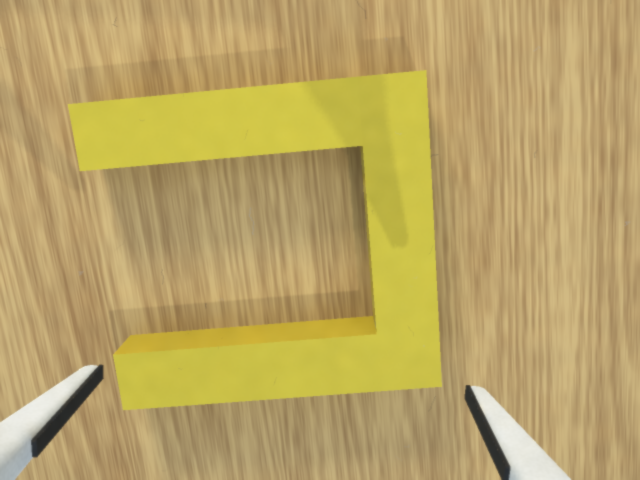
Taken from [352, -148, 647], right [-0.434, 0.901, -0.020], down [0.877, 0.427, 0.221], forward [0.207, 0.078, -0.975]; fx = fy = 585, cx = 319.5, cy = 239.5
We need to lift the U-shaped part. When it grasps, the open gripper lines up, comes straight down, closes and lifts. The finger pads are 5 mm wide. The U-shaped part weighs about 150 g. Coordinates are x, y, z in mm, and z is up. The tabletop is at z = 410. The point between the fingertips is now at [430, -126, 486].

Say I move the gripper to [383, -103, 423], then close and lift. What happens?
It's held firmly, and lifts cleanly.

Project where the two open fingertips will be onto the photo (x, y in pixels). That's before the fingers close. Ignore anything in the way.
[261, 225] and [538, 240]

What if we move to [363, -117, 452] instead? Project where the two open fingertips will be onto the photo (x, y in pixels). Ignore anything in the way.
[238, 170] and [564, 187]
